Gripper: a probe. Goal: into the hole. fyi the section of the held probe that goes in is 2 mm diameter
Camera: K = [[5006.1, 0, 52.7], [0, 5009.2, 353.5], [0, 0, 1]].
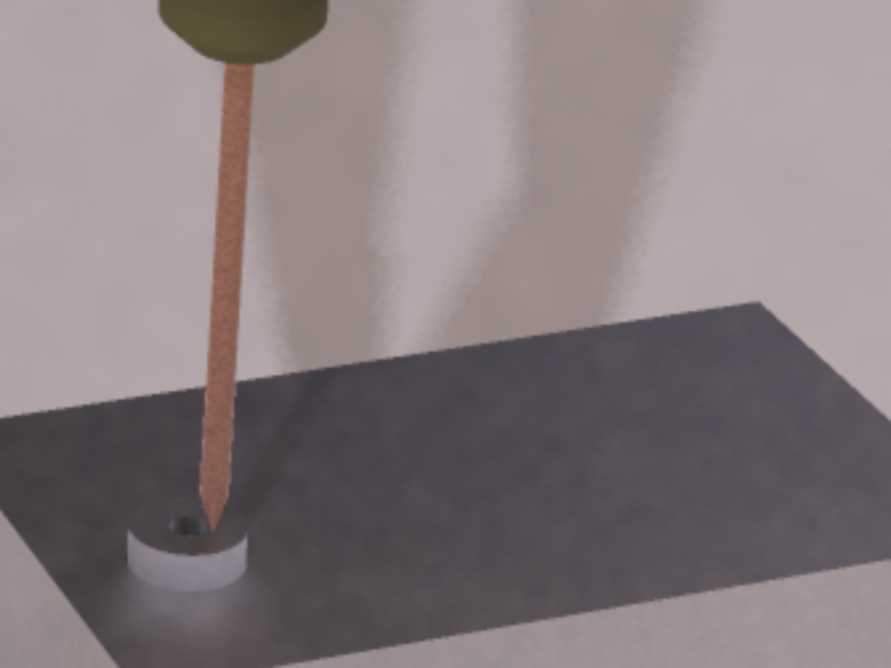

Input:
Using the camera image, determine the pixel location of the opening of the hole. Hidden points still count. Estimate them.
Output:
(188, 526)
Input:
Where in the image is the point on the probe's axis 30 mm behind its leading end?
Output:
(235, 138)
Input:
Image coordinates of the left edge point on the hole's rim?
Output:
(169, 525)
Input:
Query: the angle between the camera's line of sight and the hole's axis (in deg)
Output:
60.8 degrees
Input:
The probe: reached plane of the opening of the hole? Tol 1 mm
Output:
yes
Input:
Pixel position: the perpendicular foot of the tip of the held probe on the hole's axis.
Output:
(188, 524)
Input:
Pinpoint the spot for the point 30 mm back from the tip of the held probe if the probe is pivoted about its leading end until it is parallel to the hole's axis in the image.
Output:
(232, 125)
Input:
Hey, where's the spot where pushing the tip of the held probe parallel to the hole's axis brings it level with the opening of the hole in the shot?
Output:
(212, 531)
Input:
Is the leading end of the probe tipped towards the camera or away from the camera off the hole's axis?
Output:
away
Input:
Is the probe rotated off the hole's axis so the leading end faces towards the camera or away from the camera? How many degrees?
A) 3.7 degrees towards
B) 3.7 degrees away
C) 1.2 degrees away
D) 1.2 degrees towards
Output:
B
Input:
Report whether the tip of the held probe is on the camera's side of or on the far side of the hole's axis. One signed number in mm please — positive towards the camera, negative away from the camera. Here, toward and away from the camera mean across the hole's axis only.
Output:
+0.5
